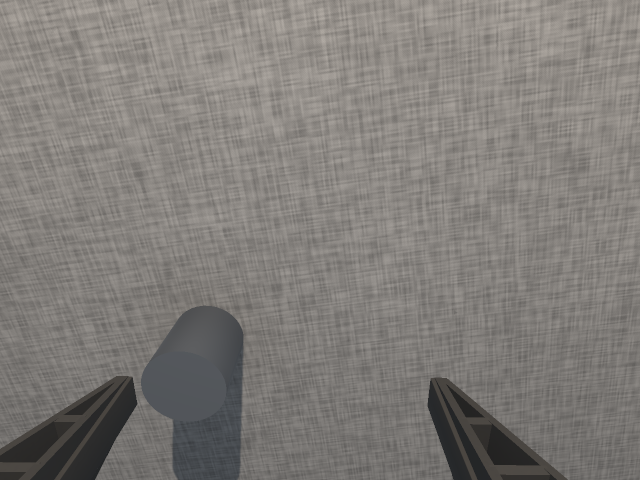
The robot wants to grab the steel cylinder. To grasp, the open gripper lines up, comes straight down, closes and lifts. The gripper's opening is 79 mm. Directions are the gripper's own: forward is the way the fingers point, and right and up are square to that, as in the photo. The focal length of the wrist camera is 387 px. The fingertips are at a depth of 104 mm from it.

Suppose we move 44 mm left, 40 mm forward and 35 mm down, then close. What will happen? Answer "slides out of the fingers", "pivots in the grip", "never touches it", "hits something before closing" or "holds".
never touches it

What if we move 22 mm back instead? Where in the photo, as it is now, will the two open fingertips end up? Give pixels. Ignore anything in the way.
(88, 461) and (455, 463)

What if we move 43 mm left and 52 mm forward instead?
(87, 298) and (286, 300)

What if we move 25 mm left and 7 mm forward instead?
(60, 372) and (335, 374)

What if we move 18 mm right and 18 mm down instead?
(209, 443) and (487, 444)

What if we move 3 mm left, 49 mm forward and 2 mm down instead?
(185, 307) and (387, 308)

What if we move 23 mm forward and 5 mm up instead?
(165, 329) and (411, 331)
